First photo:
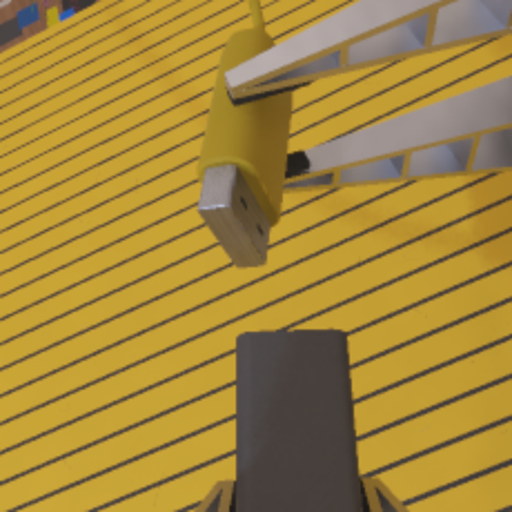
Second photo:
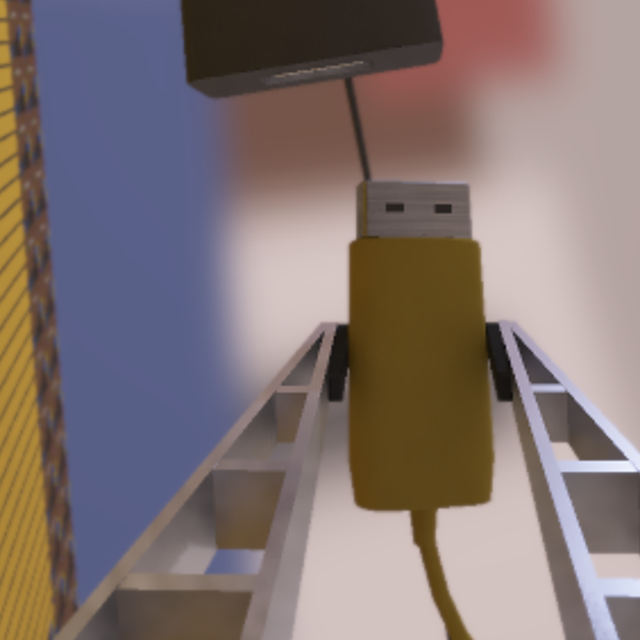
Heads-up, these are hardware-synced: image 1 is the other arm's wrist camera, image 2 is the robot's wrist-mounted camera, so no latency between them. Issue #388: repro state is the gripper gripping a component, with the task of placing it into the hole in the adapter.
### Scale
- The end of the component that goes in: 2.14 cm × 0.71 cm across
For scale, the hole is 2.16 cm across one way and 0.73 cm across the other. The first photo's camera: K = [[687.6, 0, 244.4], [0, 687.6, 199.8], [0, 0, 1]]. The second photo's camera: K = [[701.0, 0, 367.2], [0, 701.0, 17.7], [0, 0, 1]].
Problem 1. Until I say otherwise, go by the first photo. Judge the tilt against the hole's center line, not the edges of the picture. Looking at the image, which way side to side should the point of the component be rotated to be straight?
Right
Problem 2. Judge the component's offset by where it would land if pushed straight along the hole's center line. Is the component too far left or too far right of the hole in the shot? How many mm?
Left, 10.9 mm
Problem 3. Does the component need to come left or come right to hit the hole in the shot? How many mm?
Right, 10.9 mm
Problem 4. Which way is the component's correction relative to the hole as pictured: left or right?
Right
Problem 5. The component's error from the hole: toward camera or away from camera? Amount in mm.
Toward camera, 14.0 mm.
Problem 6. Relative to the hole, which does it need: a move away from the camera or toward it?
away
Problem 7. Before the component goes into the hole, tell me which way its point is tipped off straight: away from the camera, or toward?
Toward
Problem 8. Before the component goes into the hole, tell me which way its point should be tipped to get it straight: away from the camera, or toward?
Away
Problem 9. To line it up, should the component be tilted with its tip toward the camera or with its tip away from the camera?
Tilt it 7° with its tip away from the camera.
